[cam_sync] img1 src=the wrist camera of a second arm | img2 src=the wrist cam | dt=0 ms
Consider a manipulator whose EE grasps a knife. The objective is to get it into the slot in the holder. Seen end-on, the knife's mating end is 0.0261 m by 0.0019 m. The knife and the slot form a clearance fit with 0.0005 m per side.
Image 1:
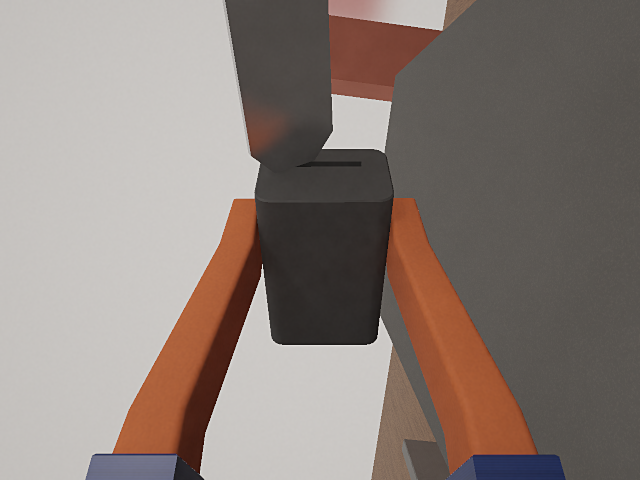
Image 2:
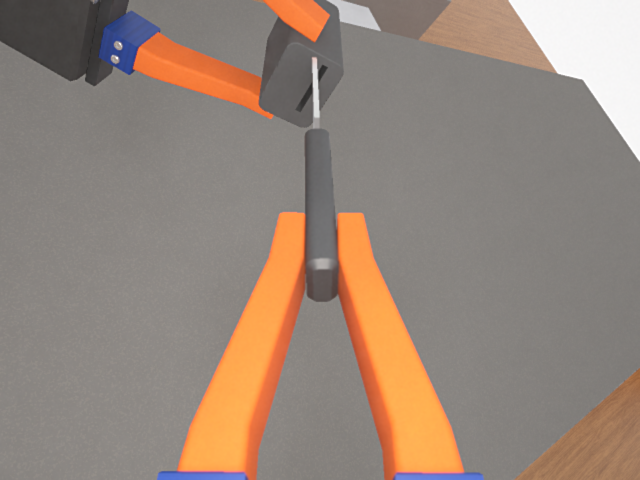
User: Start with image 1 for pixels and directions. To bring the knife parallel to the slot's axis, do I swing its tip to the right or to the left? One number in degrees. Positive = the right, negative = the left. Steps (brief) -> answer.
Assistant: Tip at (294, 166)
30 mm back along its center line: (284, 63)
If it were straight, that would be at (289, 63)
The difference has a component of 5.2 px to the left
At about 3.93 px/mm, that's 5.2 / 3.93 = 1.3 mm
Its rear end leans asin(1.3 / 30) = 2° that way, so its tip points to the right
Answer: -2

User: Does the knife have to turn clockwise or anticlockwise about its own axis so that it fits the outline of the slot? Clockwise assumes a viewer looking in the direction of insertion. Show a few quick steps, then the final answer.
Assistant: Across its tip, its midline runs from (274, 172) to (313, 159)
Matched to the slot, that would run from (272, 167) to (316, 165)
So it's rolled about 29° anticlockwise
Answer: Clockwise
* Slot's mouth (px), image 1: (316, 164)
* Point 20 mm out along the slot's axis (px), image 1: (315, 100)
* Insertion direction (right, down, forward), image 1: [0.01, 0.77, 0.64]
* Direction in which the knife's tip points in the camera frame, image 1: [0.05, 0.76, 0.64]
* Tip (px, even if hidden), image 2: (314, 77)
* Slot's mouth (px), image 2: (310, 89)
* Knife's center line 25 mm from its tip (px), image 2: (315, 106)
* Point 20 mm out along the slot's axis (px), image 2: (310, 114)
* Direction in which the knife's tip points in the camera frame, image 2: [-0.03, -0.73, 0.68]
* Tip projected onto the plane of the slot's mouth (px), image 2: (314, 76)
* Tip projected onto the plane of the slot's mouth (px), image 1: (294, 167)
